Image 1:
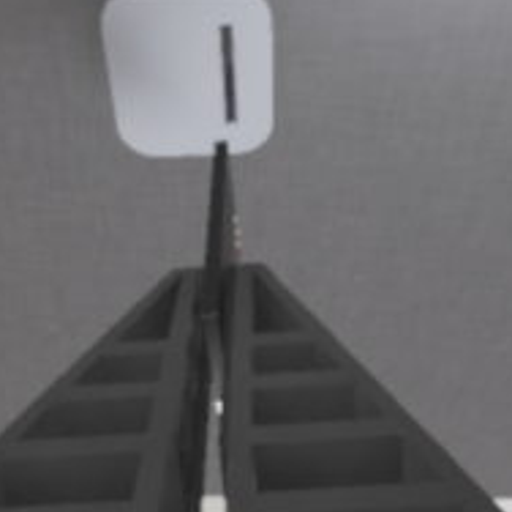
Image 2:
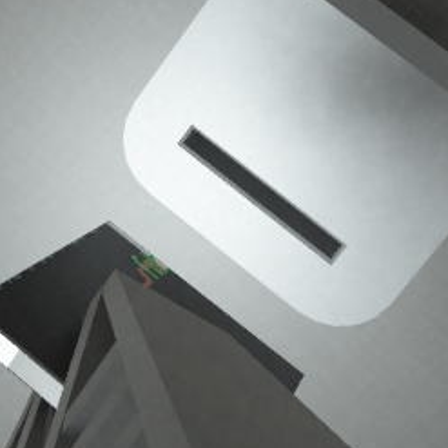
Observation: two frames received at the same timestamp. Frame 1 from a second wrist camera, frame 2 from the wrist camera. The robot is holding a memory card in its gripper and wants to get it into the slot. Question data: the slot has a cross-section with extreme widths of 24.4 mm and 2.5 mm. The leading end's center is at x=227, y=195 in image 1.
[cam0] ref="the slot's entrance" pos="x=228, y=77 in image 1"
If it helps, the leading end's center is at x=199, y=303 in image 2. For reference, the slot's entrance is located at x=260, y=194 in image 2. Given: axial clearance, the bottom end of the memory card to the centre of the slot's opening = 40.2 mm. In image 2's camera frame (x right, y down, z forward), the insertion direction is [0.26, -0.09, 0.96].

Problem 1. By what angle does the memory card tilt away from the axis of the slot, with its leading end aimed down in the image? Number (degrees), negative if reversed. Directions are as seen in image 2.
+4
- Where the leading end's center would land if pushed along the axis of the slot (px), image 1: x=227, y=70
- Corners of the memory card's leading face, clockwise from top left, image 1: x=214, y=139, x=227, y=139, x=239, y=244, x=227, y=244
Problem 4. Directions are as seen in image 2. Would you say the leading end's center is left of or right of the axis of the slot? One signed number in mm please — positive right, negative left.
+1.4
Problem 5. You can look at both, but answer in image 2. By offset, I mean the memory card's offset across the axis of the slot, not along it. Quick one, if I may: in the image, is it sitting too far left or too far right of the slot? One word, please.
right
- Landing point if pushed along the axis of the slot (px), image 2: x=271, y=201
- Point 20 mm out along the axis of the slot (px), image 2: x=228, y=236
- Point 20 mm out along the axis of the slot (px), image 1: x=228, y=131
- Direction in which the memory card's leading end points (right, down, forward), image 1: [0.02, -0.59, 0.80]
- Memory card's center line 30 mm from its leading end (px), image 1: x=218, y=359
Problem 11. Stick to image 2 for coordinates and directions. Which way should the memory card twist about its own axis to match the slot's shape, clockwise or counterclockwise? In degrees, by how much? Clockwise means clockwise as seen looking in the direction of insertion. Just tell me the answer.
Clockwise, 2°
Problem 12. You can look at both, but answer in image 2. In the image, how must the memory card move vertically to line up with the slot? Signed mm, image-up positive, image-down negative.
+0.9 mm
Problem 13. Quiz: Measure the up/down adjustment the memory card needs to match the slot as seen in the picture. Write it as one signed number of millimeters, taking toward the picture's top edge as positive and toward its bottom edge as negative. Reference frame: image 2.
+0.9 mm
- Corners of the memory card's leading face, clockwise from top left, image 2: x=109, y=220, x=304, y=374, x=292, y=390, x=98, y=236
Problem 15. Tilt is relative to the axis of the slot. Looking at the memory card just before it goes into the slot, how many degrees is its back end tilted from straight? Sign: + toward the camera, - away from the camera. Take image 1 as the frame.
-4°
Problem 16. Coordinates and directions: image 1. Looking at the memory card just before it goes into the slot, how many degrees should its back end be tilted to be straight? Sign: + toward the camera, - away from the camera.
+4°
